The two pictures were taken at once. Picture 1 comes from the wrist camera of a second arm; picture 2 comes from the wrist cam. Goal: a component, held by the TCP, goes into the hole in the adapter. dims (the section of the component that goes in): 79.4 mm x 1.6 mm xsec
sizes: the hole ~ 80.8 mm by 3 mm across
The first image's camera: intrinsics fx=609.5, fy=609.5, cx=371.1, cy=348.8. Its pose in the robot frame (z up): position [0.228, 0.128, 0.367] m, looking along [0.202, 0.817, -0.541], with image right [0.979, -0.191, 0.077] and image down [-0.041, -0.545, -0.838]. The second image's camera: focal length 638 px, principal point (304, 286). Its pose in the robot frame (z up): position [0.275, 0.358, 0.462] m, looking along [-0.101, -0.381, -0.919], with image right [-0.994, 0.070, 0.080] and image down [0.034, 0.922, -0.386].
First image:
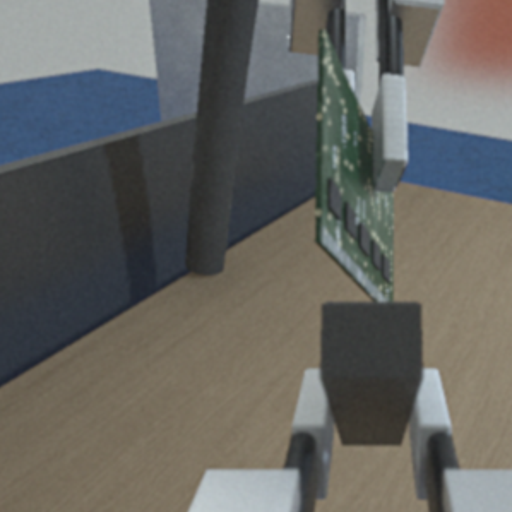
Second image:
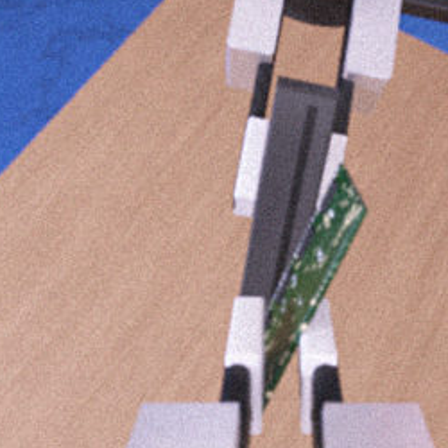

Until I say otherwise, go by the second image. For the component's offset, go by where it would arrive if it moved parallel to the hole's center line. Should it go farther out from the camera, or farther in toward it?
Farther in toward the camera, 8.1 mm.
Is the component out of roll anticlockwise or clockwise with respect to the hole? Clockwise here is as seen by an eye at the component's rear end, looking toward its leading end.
Clockwise
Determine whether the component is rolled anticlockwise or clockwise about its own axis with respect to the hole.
Clockwise
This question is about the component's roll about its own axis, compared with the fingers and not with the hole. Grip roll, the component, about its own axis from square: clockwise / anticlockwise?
Clockwise
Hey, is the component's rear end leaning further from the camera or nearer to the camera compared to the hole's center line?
Nearer
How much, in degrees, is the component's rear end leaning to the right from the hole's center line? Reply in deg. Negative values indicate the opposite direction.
1
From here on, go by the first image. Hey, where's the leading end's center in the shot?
(362, 289)
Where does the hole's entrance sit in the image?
(363, 360)
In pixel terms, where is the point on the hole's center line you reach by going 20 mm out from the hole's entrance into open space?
(363, 291)
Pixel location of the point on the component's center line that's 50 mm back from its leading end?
(363, 131)
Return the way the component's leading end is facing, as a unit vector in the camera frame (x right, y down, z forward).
[0.00, 0.98, -0.18]
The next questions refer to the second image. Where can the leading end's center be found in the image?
(283, 282)
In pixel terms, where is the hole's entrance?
(288, 227)
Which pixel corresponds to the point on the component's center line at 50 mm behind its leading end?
(283, 357)
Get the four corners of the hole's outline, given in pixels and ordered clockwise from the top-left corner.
(307, 105), (317, 107), (271, 330), (263, 329)
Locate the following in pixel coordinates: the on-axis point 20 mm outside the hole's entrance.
(287, 252)
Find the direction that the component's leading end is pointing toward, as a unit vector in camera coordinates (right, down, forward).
[-0.03, -0.35, 0.94]
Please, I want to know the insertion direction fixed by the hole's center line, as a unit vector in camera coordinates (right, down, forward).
[-0.01, -0.45, 0.89]
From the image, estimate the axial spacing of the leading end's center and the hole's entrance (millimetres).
23.9 mm
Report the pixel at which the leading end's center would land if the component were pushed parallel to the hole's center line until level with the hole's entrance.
(284, 250)
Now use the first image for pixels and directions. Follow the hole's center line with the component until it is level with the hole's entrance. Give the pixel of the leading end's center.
(362, 368)
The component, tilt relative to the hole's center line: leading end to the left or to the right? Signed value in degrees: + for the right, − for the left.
0
